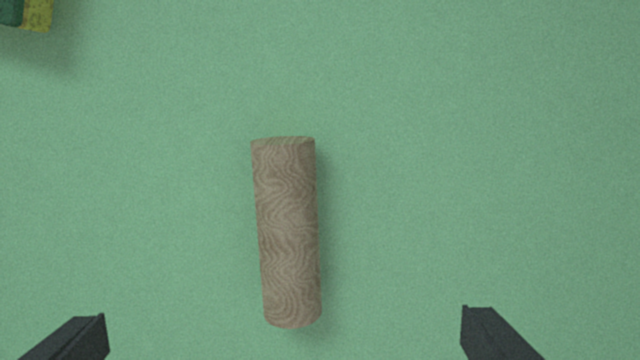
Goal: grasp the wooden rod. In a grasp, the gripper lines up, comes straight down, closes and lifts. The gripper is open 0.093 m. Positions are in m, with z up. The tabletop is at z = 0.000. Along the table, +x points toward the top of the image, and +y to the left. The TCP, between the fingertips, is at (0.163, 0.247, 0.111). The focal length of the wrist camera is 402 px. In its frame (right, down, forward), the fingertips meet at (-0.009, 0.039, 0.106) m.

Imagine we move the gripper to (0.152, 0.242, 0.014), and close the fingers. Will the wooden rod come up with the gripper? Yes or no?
Yes

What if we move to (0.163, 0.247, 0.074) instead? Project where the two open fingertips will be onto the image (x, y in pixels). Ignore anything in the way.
(160, 269) and (423, 263)

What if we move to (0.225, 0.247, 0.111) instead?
(74, 91) and (482, 82)
